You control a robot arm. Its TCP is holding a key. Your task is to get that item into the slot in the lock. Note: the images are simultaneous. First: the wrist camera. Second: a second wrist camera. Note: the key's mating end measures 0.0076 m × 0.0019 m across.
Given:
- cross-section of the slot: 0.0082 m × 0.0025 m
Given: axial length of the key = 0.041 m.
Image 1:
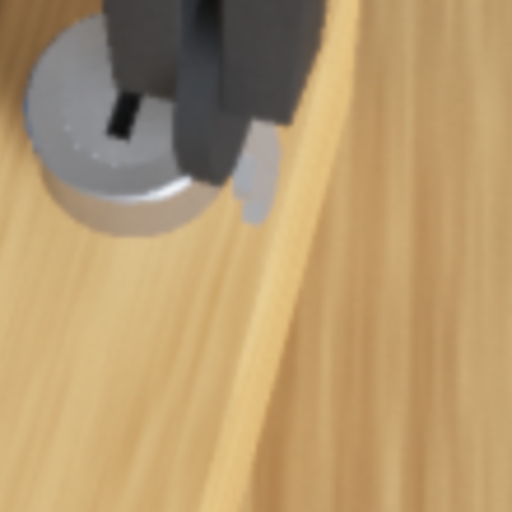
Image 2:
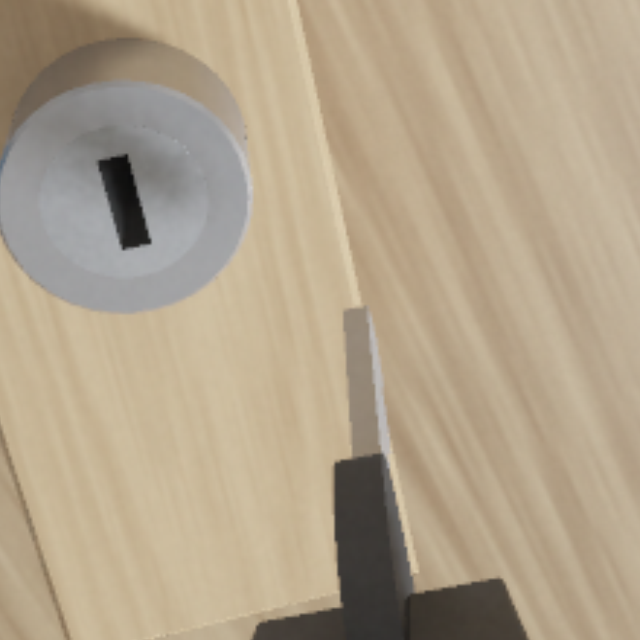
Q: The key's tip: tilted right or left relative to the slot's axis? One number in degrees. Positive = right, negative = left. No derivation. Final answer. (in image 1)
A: 5

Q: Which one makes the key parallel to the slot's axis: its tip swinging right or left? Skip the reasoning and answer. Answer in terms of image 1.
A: left
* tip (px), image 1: [263, 198]

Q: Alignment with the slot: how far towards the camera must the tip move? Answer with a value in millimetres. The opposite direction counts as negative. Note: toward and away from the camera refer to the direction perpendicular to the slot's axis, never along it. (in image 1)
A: -15.3

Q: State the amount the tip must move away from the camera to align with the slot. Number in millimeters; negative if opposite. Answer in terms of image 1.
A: 15.3
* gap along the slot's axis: 10.9 mm
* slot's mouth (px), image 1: [128, 100]
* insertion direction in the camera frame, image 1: [0.02, 0.40, 0.92]
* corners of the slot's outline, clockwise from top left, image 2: [96, 160], [127, 153], [151, 243], [121, 250]
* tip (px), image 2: [361, 329]
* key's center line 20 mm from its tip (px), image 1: [242, 119]
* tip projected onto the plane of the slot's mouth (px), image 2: [346, 265]
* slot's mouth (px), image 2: [124, 202]
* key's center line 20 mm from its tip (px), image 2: [376, 494]
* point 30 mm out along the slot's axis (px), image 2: [106, 402]
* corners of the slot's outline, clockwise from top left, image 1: [128, 61], [152, 66], [129, 141], [104, 135]
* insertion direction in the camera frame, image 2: [-0.14, -0.33, 0.93]
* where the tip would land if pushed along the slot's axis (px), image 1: [264, 236]

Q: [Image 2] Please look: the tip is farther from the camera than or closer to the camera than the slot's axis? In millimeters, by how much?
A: 7.8 mm farther

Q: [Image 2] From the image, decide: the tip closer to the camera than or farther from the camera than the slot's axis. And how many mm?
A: 7.8 mm farther
